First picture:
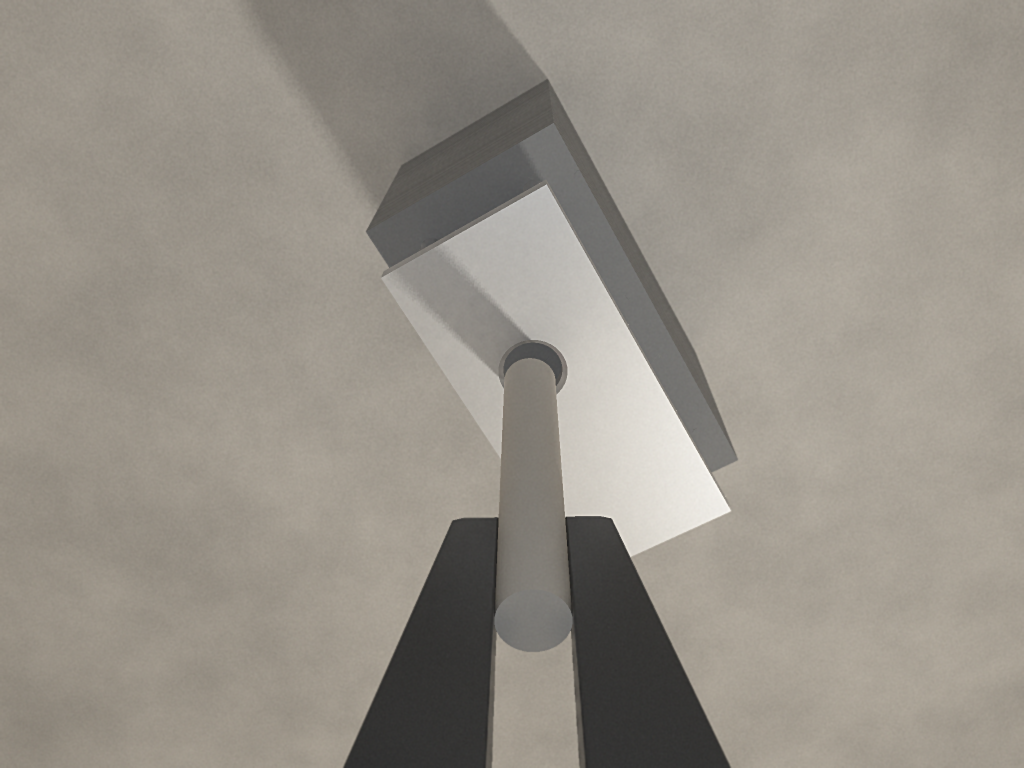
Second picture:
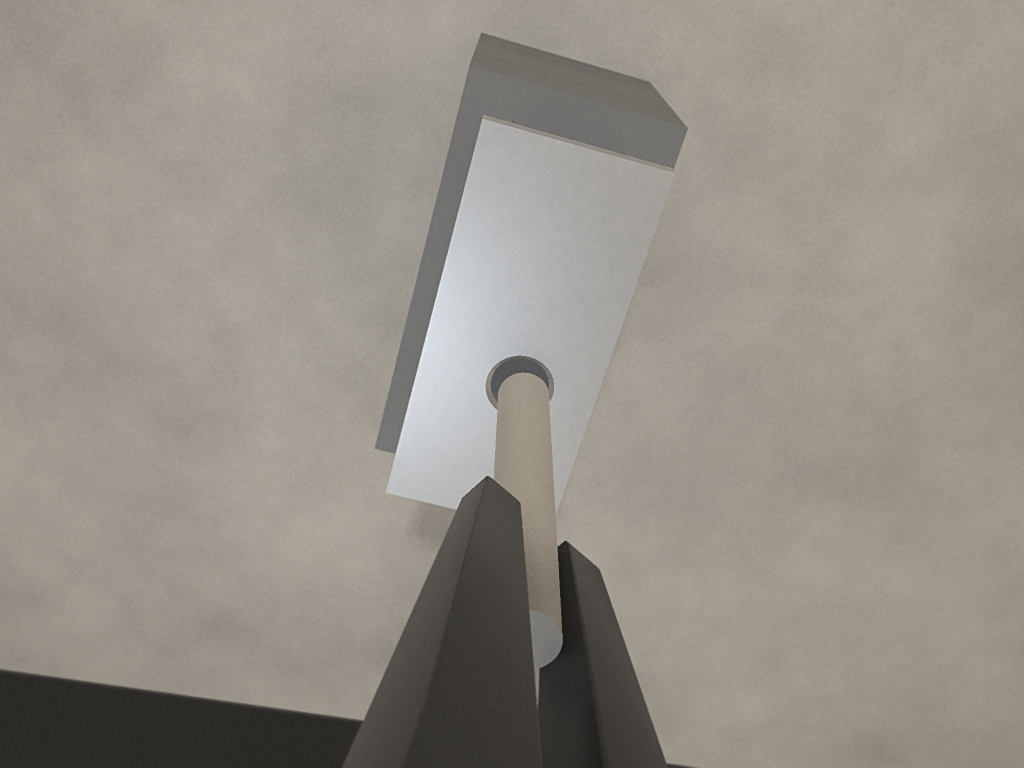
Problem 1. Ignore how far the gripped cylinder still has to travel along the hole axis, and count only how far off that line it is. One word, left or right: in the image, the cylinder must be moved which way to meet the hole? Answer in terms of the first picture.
right
